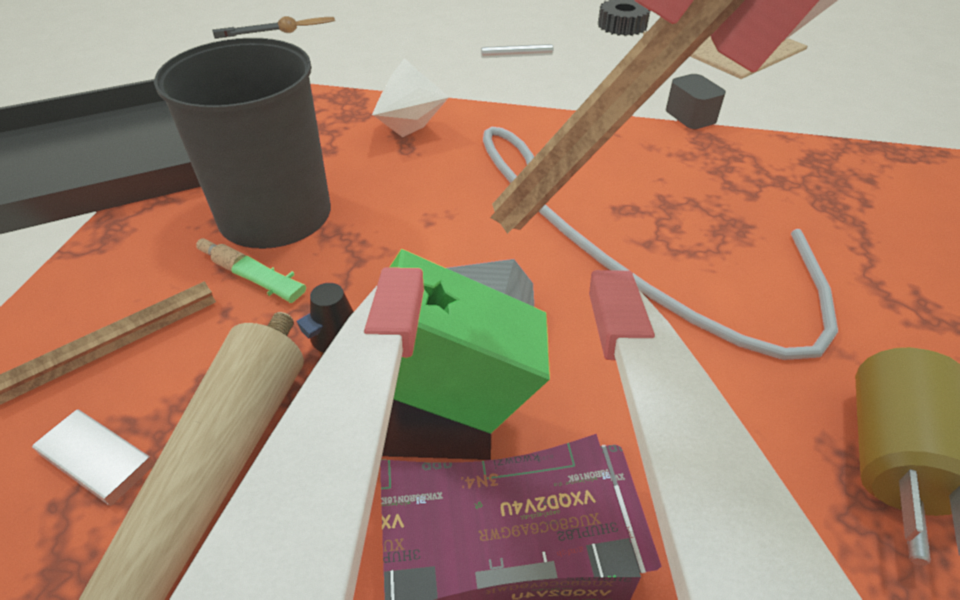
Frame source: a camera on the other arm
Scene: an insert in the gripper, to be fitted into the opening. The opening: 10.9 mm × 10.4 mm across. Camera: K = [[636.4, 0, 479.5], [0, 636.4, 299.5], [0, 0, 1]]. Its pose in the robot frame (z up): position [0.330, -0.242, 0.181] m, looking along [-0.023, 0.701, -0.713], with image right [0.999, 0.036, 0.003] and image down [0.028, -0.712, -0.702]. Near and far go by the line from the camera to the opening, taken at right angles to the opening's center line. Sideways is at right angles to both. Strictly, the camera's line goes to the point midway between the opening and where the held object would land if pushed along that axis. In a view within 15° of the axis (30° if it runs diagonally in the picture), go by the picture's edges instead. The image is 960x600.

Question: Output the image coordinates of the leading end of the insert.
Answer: (504, 219)

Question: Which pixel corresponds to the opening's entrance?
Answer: (439, 296)

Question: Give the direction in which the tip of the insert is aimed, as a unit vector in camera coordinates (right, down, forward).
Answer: [-0.57, 0.56, 0.60]

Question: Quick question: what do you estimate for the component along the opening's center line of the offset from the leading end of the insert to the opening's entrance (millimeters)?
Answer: 30 mm

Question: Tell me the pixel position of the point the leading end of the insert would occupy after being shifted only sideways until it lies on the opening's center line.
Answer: (498, 219)

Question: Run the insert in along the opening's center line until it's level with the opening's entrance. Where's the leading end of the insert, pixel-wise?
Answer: (444, 295)

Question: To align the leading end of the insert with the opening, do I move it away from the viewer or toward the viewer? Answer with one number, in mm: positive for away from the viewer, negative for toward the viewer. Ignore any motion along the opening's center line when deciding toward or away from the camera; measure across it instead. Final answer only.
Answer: -1

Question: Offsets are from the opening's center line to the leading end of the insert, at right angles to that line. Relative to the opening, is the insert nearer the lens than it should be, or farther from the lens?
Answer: Farther

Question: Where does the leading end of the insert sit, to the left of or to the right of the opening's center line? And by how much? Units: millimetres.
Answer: Right, 1 mm

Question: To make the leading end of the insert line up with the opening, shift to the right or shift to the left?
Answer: Left

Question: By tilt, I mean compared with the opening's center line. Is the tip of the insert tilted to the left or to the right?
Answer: The tip is tilted to the left.

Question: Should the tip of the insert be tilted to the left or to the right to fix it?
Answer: The tip should be tilted to the right.

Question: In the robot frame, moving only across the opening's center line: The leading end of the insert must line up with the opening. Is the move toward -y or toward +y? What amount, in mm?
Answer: -y, 1 mm

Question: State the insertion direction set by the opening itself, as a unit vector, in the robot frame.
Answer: [-0.50, 0.00, -0.87]

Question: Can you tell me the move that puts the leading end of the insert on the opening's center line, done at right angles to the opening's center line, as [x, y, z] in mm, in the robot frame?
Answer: [-1.3, -1.0, 0.7]

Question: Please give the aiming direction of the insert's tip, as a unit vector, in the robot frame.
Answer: [-0.57, 0.00, -0.82]

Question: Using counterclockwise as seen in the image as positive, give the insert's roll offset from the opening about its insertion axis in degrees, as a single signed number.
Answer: -24

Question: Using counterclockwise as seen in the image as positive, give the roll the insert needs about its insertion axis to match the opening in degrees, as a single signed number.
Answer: 24

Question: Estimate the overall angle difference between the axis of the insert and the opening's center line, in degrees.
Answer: 5°
